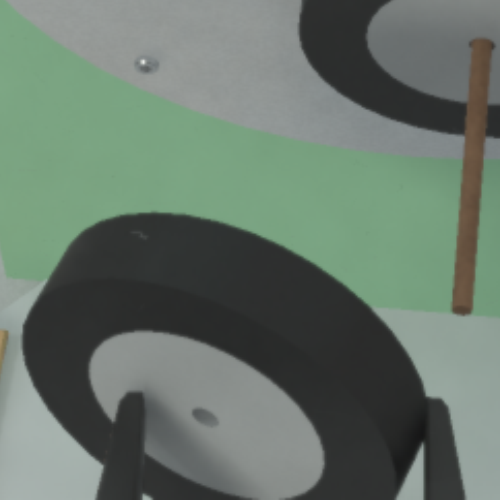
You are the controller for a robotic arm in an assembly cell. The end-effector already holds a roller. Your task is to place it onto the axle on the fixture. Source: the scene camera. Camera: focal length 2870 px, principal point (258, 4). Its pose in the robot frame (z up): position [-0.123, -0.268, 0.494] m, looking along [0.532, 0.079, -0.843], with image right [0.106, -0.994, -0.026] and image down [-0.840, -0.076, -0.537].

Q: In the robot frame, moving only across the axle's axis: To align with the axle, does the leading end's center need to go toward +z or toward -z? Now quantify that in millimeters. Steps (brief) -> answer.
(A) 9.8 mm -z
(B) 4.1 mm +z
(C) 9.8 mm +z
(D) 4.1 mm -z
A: Move to the right ≈ 30.1 mm, along [0.00, -1.00, -0.04]
Move further from the camera ≈ 8.6 mm, along [0.00, 0.04, -1.00]
z: 30.1 × -0.04 + 8.6 × -1.0 = -9.8 mm
So: A
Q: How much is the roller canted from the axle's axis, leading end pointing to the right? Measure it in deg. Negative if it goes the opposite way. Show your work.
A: Leading end at (243, 347)
10 mm back along its center line: (213, 402)
If it were straight, that would be at (235, 413)
The difference has a component of 22.6 px to the left
At about 7.32 px/mm, that's 22.6 / 7.32 = 3.1 mm
Its rear end leans asin(3.1 / 10) = 18° that way, so its leading end points to the right
So: 18
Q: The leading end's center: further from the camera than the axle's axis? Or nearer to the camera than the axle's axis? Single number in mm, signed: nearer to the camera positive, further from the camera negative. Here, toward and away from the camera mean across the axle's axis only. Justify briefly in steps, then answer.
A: Leading end at (243, 347), axle at (461, 310)
Gap along the axis ≈ 13.3 mm
Pushed straight on, it lands at (253, 262)
Its miss has a component of 27.3 px nearer to the camera
Scale that way ≈ 3.18 px/mm
Offset = 27.3 / 3.18 = 8.6 mm
So: 8.6
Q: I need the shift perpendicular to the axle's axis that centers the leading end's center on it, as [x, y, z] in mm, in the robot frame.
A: [0.0, -29.7, -9.8]
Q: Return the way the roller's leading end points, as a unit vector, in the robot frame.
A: [0.94, -0.30, -0.15]
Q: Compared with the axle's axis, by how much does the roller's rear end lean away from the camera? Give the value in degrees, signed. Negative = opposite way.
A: -9
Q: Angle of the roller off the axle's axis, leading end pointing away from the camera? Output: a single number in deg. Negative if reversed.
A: 9
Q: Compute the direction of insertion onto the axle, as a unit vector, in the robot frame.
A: [1.00, 0.00, 0.00]
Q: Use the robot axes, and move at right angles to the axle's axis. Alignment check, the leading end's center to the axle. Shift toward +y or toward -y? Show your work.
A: Move to the right ≈ 30.1 mm, along [0.00, -1.00, -0.04]
Move further from the camera ≈ 8.6 mm, along [0.00, 0.04, -1.00]
y: 30.1 × -1.0 + 8.6 × 0.04 = -29.8 mm
So: -y
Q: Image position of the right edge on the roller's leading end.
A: (430, 419)
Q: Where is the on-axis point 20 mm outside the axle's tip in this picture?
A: (452, 439)
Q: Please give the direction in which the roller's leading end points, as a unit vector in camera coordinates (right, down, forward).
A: [0.40, -0.68, 0.61]
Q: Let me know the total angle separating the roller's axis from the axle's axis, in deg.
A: 20°
